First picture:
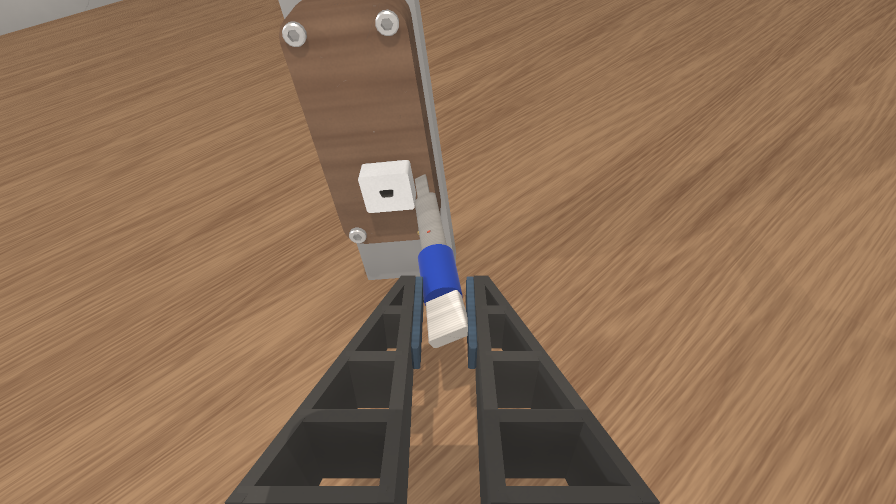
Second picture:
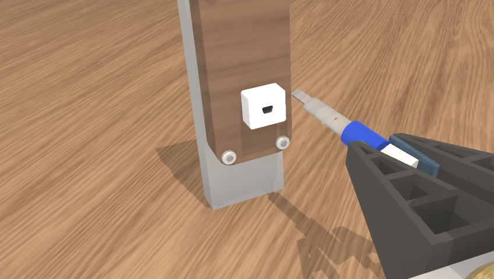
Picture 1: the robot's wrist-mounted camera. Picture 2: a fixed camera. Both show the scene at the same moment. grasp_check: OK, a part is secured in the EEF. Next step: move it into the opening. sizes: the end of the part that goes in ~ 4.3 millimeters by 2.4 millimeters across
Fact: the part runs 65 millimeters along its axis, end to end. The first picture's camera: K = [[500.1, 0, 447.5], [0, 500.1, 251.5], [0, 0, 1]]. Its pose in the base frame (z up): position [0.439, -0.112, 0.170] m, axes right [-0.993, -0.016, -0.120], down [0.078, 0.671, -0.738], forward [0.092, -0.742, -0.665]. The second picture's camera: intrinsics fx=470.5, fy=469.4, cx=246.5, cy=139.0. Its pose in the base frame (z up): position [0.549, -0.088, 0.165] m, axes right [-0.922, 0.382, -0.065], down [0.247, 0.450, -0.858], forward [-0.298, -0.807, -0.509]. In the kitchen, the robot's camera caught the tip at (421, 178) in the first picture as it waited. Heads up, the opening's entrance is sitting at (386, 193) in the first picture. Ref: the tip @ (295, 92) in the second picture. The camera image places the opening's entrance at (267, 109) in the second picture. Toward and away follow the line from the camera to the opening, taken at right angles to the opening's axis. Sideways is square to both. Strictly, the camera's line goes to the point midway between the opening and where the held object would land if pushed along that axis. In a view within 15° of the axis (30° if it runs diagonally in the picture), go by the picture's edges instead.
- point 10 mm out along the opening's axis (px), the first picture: (383, 211)
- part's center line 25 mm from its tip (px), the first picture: (430, 229)
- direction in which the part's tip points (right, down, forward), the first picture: [-0.15, -0.72, 0.68]
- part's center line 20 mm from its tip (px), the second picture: (324, 113)
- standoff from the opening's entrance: 1 mm
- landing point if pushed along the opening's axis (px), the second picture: (294, 92)
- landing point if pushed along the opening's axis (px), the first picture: (421, 177)
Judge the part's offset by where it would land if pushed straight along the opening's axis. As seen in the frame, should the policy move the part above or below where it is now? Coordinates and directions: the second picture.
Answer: Below
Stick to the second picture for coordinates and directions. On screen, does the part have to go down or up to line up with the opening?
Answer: Down
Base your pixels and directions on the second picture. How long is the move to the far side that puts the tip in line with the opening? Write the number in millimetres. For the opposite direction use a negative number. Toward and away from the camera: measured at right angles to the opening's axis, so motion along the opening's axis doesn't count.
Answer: -5
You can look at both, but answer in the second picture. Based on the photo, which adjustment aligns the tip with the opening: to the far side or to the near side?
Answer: near side
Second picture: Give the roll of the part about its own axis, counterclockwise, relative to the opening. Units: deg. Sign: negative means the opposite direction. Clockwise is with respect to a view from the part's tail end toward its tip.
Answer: 19.4
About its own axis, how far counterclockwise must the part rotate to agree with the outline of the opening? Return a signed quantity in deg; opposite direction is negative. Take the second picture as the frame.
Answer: -19.4
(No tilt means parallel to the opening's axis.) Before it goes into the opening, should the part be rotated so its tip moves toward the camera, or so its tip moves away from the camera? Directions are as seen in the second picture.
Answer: It should be rotated so its tip moves away from the camera.
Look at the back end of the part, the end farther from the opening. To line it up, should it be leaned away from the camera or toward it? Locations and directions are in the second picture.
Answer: Toward it
